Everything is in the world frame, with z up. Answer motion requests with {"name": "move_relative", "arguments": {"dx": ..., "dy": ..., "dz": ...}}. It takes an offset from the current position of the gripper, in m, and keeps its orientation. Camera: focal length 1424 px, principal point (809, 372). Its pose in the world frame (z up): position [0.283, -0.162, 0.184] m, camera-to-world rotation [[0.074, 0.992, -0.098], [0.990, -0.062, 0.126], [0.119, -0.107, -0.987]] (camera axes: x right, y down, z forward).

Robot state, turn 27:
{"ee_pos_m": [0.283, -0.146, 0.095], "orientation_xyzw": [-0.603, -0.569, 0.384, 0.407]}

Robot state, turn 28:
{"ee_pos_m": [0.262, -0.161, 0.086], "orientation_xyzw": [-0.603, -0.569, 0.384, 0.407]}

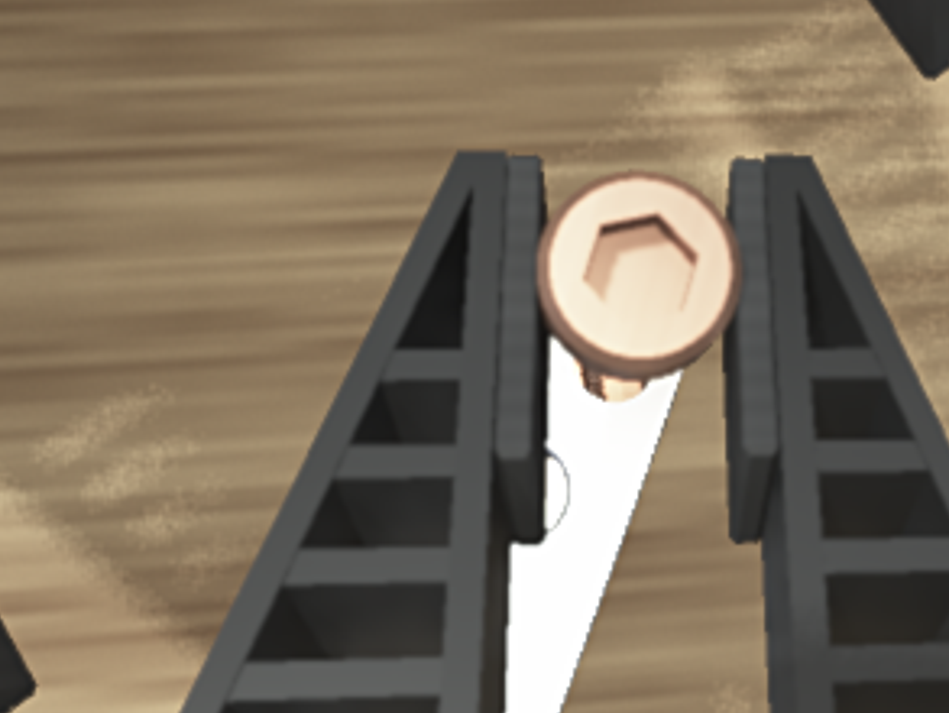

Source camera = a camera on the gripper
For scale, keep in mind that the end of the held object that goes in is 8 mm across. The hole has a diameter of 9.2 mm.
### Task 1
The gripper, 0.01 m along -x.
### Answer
{"name": "move_relative", "arguments": {"dx": -0.010, "dy": 0.000, "dz": 0.000}}

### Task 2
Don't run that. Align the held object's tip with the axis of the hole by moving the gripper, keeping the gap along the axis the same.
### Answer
{"name": "move_relative", "arguments": {"dx": 0.011, "dy": -0.010, "dz": 0.000}}
